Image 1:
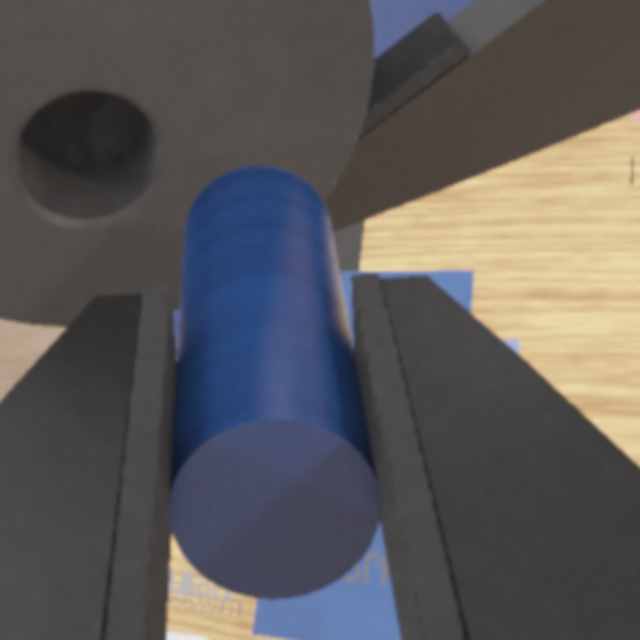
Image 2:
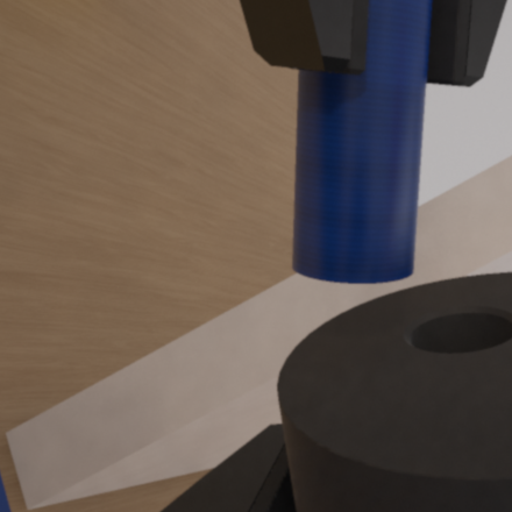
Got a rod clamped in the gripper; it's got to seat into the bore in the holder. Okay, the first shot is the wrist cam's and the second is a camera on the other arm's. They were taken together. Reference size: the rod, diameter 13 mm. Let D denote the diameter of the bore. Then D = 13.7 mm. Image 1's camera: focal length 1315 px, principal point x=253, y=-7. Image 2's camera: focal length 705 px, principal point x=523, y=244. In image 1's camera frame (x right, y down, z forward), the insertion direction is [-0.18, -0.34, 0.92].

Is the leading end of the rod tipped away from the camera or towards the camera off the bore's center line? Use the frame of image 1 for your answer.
away
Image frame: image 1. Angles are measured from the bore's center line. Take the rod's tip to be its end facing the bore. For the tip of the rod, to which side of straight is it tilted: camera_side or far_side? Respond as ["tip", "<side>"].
["tip", "far_side"]
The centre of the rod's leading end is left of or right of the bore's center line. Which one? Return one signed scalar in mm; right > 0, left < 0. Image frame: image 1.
13.4
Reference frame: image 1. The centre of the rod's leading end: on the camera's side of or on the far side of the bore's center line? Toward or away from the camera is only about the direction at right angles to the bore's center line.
far side
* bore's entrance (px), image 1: x=88, y=159
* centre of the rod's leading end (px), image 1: x=258, y=233
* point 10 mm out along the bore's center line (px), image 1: x=95, y=210
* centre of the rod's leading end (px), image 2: x=354, y=267
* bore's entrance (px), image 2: x=462, y=327
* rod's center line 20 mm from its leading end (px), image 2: x=363, y=82
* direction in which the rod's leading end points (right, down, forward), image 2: [-0.10, 0.98, 0.20]
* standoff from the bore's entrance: 12.0 mm
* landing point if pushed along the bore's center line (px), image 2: x=366, y=367
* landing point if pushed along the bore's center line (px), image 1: x=235, y=170
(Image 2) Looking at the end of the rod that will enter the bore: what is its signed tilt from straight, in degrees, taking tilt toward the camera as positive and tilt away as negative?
3.5°
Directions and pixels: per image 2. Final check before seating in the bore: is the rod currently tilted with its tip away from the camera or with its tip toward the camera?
It is tilted with its tip 3.5° toward the camera.
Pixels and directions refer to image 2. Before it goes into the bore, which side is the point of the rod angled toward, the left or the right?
It's angled toward the left.
